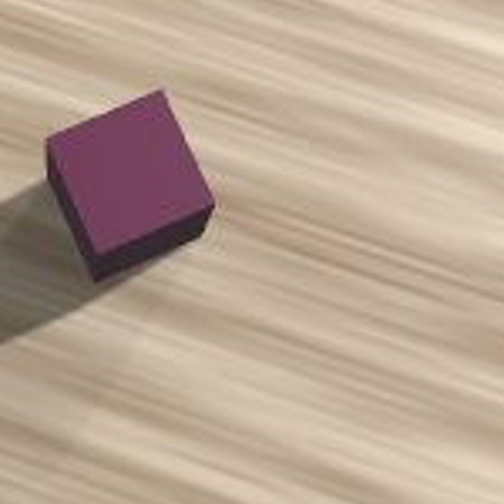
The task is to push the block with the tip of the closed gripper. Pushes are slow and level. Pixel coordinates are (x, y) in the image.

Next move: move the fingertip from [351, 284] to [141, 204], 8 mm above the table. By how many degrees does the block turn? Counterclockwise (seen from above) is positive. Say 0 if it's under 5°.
0
